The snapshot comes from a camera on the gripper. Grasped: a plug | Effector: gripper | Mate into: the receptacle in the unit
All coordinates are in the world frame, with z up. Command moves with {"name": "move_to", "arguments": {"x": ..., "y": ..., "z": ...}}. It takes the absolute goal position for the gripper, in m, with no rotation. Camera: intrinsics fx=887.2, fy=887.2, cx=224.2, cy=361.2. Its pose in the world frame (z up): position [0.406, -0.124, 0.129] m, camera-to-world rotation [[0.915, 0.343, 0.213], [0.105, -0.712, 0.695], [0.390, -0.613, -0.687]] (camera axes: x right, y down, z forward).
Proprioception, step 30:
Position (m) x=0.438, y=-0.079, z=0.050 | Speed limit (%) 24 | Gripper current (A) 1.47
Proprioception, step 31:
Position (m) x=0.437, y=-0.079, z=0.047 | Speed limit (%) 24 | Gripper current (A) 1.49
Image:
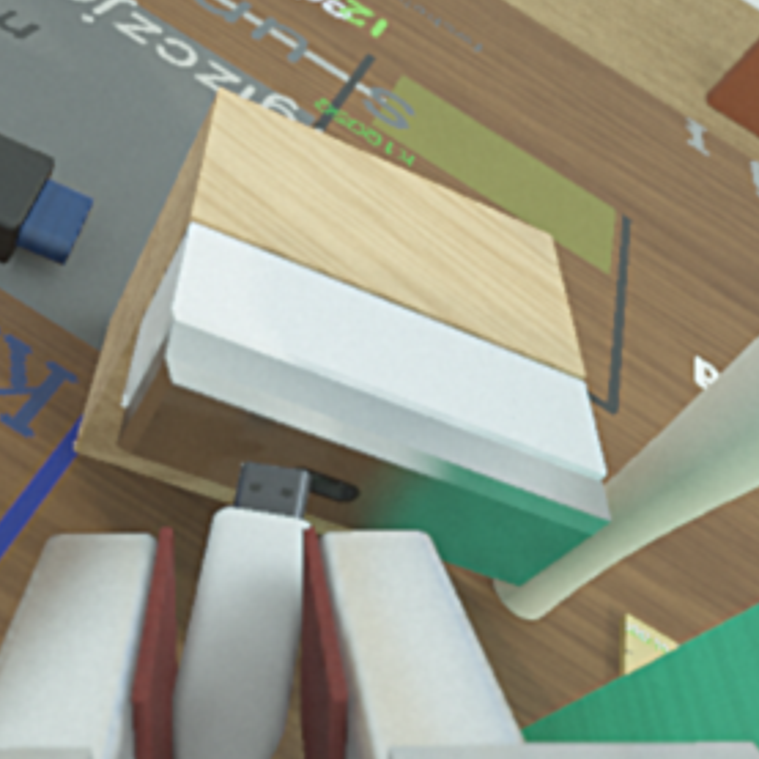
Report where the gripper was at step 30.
x=0.438, y=-0.079, z=0.050
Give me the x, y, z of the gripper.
x=0.437, y=-0.079, z=0.047
